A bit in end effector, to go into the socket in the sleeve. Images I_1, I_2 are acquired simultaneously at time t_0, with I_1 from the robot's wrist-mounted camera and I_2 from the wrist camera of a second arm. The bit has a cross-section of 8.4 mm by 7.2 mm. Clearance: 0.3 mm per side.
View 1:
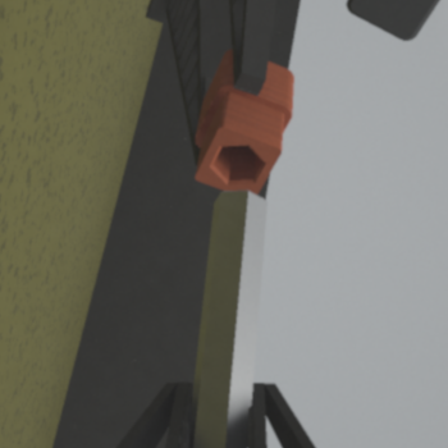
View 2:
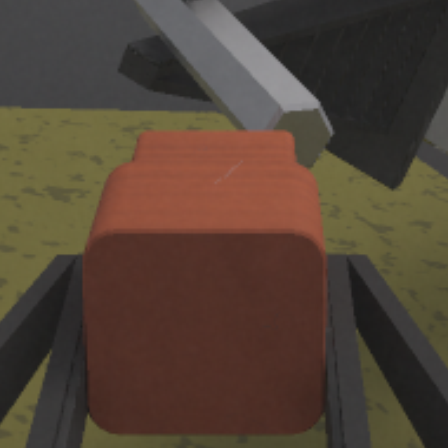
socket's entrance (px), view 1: [237, 165]
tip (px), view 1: [240, 199]
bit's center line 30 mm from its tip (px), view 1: [221, 401]
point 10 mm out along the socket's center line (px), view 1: [232, 202]
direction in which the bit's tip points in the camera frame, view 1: [0.09, -0.91, 0.41]
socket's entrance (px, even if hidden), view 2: [216, 197]
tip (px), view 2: [298, 139]
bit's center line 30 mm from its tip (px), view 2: [193, 25]
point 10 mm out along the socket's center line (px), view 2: [219, 156]
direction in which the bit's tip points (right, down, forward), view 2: [0.38, 0.30, -0.87]
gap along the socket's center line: 17.1 mm
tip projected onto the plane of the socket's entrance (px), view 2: [304, 207]
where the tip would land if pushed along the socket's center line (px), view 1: [249, 132]
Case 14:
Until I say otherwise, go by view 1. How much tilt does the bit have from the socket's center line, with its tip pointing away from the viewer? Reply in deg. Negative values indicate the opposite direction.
-24
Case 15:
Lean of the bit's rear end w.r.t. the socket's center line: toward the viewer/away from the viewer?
away
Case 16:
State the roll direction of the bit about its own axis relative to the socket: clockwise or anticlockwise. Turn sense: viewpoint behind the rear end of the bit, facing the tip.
anticlockwise
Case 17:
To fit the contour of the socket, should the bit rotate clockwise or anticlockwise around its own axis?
clockwise
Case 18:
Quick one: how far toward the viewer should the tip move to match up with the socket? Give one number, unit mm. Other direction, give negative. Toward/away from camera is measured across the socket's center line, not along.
-7.4
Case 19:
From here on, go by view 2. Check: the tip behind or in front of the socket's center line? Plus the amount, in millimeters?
behind, 0.9 mm
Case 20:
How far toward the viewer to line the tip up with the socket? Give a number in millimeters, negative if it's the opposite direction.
0.9
